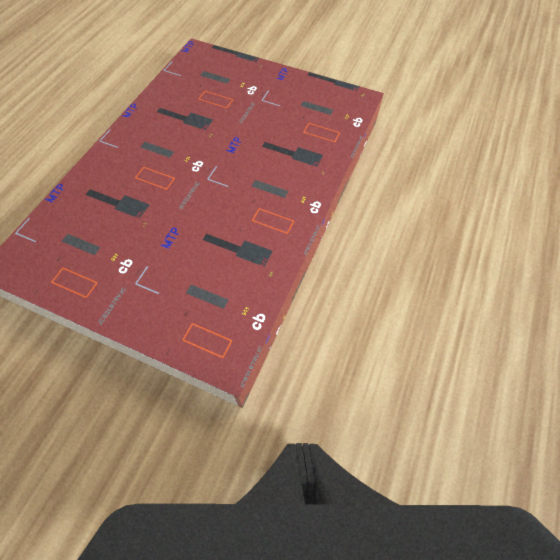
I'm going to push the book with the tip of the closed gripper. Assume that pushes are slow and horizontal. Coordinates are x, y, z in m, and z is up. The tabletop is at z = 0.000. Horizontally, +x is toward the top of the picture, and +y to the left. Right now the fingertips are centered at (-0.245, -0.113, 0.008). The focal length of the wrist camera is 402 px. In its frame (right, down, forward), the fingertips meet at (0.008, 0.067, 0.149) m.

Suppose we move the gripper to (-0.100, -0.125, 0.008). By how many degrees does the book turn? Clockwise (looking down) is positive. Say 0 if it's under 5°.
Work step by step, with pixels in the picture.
The push goes from (301, 461) to (316, 167).
In the picture, it goes mostly up.
The center of mass is at (211, 185).
The push's line passes right of the center of mass.
Pushing up, right of the center of mass, turns it counterclockwise.
Answer: -10

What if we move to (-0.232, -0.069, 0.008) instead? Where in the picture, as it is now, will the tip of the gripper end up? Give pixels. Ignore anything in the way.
(187, 424)

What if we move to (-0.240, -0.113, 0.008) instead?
(301, 446)

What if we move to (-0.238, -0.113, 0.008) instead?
(301, 440)

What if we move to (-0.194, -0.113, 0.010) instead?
(300, 329)
